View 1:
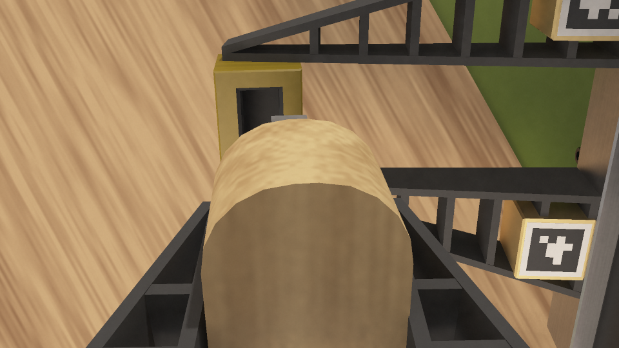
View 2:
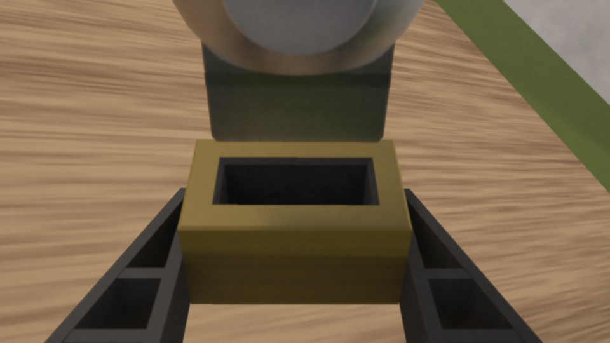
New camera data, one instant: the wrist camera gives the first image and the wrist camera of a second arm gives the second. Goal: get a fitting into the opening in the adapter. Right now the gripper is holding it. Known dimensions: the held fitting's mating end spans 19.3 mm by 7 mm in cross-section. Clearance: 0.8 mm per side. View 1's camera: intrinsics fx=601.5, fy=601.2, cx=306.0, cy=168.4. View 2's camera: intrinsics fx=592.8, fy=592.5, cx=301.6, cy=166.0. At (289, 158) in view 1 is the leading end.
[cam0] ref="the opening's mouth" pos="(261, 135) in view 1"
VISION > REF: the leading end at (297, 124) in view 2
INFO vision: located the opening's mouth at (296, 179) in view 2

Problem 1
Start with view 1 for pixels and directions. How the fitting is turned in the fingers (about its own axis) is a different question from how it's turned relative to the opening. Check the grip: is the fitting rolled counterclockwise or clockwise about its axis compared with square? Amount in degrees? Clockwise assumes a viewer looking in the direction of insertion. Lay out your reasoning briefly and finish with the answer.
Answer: Across its leading end, its midline runs from (273, 159) to (305, 158)
Square in the fingers, that would run from (273, 159) to (305, 157)
So it's rolled about 0°
Final answer: 0 deg

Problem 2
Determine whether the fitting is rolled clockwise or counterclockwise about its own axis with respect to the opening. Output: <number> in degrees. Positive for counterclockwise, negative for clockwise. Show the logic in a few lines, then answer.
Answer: Across its leading end, its midline runs from (273, 159) to (305, 158)
Matched to the opening, that would run from (273, 159) to (305, 158)
So it's rolled about 0°
Final answer: 0

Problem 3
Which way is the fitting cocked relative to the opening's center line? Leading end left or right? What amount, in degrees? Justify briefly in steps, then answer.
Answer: Leading end at (289, 158)
50 mm back along its center line: (306, 311)
If it were straight, that would be at (306, 311)
The difference has a component of 0.0 px left
At about 7.76 px/mm, that's 0.0 / 7.76 = 0.0 mm
Its tail end leans asin(0.0 / 50) = 0° that way
Final answer: 0 deg
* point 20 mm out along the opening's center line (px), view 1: (261, 172)
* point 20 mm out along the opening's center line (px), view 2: (296, 54)
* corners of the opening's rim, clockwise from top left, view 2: (224, 160), (367, 160), (373, 201), (218, 200)
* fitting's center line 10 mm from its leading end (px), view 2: (298, 49)
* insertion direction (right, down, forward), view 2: [-0.01, 0.76, 0.65]
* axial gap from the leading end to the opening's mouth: 13.8 mm
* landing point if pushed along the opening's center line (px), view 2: (297, 208)
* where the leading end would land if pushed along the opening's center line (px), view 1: (287, 134)

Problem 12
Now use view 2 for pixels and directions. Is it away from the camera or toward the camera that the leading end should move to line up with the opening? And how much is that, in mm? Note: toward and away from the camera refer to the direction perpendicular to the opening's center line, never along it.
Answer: away, 5.8 mm

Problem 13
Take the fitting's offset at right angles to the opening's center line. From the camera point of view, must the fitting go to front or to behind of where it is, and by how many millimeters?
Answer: To behind, 5.8 mm
